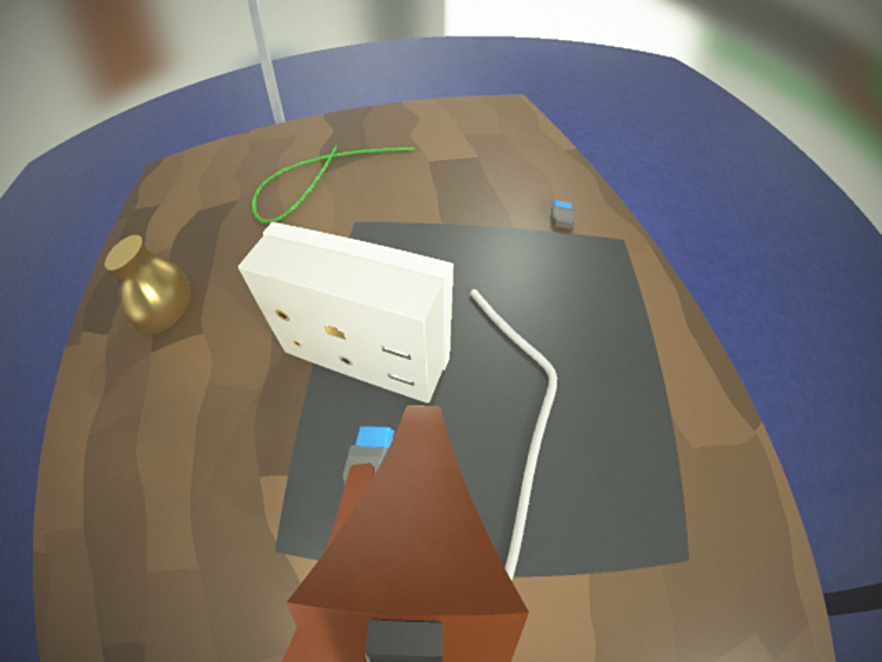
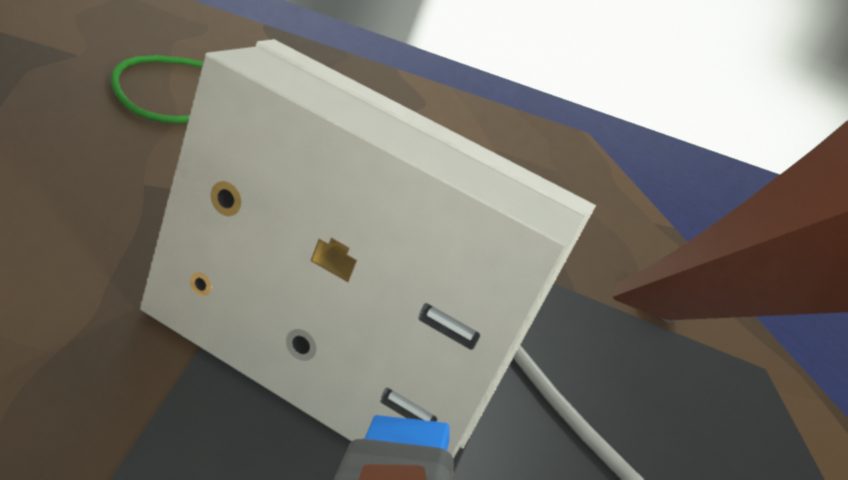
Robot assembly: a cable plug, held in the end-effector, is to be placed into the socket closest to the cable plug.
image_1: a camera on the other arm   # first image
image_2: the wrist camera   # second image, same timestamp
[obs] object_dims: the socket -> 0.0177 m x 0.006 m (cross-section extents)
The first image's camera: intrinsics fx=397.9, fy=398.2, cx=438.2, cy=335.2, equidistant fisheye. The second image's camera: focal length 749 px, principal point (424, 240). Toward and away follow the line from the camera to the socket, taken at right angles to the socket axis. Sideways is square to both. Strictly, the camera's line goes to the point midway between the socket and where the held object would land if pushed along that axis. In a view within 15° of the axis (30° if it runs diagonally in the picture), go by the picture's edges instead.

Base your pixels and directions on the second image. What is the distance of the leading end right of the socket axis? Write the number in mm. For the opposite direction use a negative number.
7.8
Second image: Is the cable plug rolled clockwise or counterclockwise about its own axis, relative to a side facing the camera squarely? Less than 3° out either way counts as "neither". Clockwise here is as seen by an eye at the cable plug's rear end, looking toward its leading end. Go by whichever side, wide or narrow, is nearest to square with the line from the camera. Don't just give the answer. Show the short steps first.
Across its leading end, its midline runs from (373, 424) to (449, 433)
Square to the camera, that would run from (374, 415) to (448, 441)
So it's rolled about 15° counterclockwise
Answer: counterclockwise
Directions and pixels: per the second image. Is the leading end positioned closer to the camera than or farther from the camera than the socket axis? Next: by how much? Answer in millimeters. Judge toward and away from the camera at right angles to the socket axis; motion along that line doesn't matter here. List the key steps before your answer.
The second image: leading end at (411, 428), socket at (448, 326)
The first image: leading end at (377, 428), socket at (395, 352)
Let g be the gap along the axis, d the offset away from the second image's camera, and s the offset to the right in the second image
s ≈ 7.8 mm
In the second image it looks 22.6 mm out along the axis: 0.52 g + 0.86 d - 0.03 s = 22.6
In the first image it looks 37.5 mm out along the axis: 0.89 g + 0.44 d - 0.07 s = 37.5
Solving: g = 42.3 mm, d = 1.0 mm
Answer: farther, 1.0 mm
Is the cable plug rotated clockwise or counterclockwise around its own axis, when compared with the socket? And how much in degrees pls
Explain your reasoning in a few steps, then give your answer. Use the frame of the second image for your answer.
Across its leading end, its midline runs from (373, 424) to (449, 433)
Matched to the socket, that would run from (376, 412) to (446, 444)
So it's rolled about 22° counterclockwise
Answer: counterclockwise, 22°
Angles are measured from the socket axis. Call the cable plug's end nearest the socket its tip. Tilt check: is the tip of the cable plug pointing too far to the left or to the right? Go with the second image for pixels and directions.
left
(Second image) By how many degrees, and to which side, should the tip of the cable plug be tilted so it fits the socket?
11° to the right
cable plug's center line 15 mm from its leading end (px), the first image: (370, 457)
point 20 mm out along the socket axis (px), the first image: (380, 384)
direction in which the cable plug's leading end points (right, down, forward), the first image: [0.16, -0.81, 0.56]
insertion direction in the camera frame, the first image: [0.34, -0.78, 0.52]
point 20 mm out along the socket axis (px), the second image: (422, 358)
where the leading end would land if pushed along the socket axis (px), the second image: (469, 347)
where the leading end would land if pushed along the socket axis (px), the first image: (409, 359)
